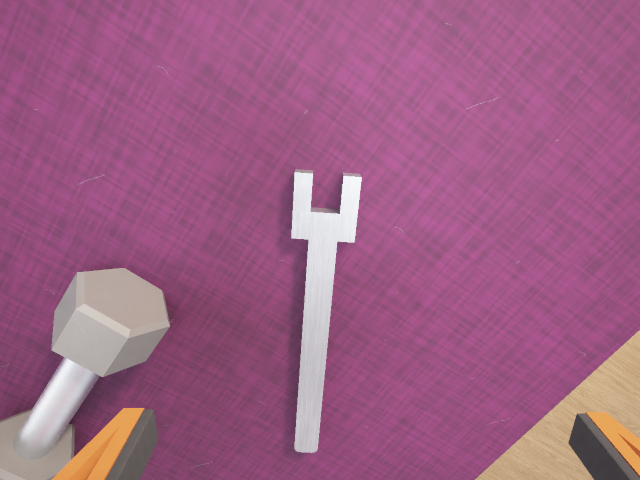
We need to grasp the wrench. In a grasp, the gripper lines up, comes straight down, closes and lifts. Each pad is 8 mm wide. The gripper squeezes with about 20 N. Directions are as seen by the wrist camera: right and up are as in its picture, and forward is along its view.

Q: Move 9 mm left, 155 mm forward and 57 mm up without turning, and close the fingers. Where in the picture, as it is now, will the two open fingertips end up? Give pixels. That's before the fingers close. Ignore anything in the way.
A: [248, 206] and [392, 207]

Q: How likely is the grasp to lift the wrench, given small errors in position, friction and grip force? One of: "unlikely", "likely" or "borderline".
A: borderline

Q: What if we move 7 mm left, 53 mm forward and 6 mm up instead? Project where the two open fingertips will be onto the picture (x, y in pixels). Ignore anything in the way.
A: [200, 333] and [452, 335]

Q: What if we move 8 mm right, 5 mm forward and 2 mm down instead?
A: [204, 422] and [592, 425]
